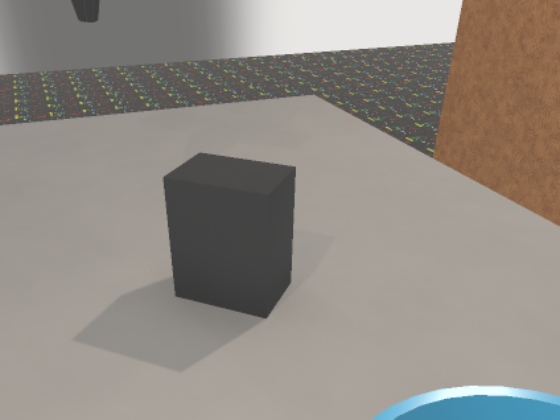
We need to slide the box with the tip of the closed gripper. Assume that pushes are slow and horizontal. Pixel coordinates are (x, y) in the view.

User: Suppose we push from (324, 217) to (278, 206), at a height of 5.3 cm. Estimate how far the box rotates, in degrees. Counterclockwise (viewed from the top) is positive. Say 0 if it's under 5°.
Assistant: 24
